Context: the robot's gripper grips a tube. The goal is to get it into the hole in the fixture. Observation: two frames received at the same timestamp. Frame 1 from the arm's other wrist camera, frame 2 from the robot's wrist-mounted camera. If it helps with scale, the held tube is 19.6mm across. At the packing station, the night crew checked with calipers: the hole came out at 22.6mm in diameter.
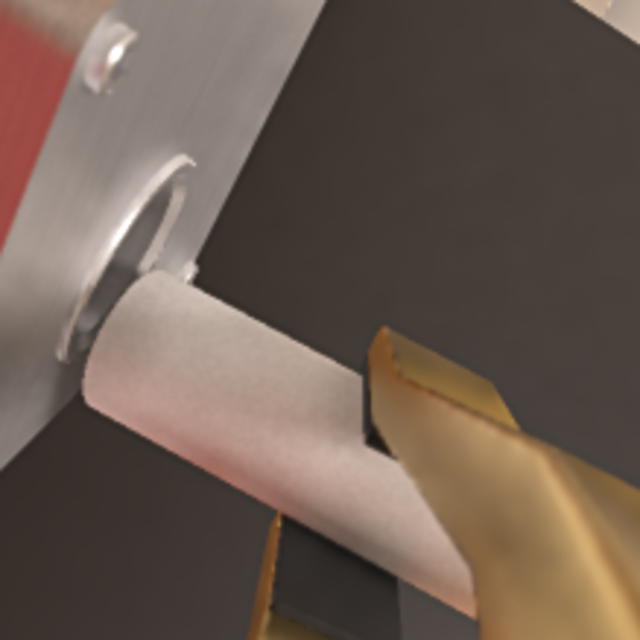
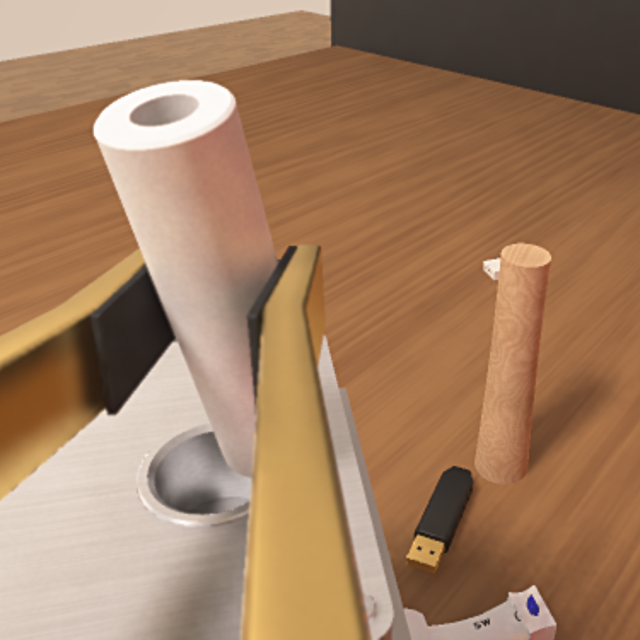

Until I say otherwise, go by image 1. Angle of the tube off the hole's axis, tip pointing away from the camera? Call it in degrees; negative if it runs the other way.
12
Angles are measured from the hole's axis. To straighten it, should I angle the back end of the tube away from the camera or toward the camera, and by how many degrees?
Away from the camera, 12 degrees
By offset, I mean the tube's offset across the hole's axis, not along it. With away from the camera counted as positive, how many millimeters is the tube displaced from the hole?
8 mm
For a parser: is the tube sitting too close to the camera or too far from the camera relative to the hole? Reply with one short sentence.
It is too far from the camera.
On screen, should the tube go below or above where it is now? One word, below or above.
above
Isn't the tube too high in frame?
No
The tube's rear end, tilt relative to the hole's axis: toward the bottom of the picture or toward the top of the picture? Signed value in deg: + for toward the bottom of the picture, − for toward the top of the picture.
-4
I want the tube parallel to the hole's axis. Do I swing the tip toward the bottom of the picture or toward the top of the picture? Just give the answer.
Up
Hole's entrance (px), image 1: (132, 263)
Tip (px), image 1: (129, 339)
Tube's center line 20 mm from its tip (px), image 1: (263, 412)
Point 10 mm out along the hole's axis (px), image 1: (202, 308)
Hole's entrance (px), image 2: (214, 464)
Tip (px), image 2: (271, 436)
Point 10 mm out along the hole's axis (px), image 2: (210, 425)
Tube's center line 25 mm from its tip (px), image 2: (242, 348)
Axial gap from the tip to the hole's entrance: 3 mm
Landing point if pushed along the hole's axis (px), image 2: (272, 448)
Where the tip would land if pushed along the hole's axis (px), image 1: (107, 326)
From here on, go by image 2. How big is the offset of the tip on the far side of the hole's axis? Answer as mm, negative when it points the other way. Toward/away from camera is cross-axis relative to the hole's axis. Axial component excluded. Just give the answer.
2
